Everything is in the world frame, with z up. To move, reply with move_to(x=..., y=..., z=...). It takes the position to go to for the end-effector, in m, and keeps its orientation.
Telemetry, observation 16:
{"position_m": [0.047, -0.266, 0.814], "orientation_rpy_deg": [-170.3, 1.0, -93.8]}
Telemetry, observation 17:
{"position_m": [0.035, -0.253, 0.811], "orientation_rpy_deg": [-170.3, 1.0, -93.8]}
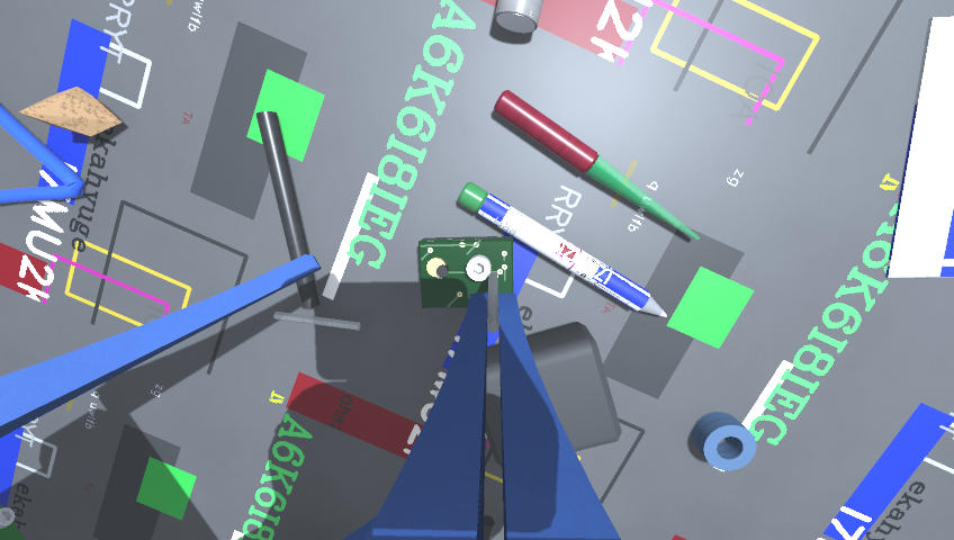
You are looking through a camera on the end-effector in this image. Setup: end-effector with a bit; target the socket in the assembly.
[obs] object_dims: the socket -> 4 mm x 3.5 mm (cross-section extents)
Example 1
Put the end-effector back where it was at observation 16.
move_to(x=0.047, y=-0.266, z=0.814)
